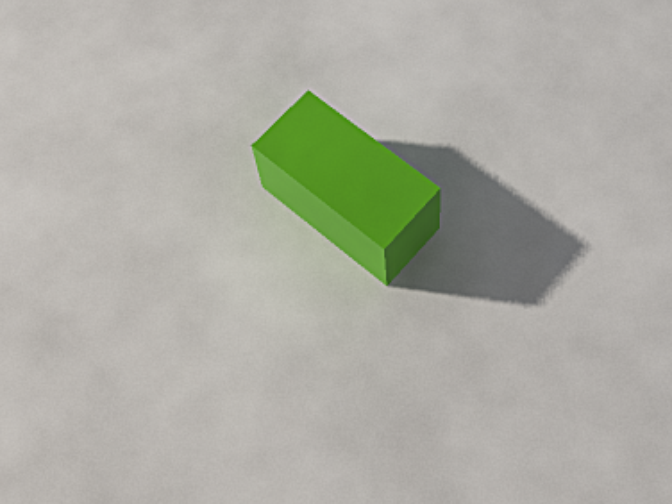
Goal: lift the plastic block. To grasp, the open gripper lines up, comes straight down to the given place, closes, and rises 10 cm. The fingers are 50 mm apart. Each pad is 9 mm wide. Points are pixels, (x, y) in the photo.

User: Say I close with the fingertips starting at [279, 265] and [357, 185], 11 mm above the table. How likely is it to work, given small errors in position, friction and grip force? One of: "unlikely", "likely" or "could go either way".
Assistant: unlikely
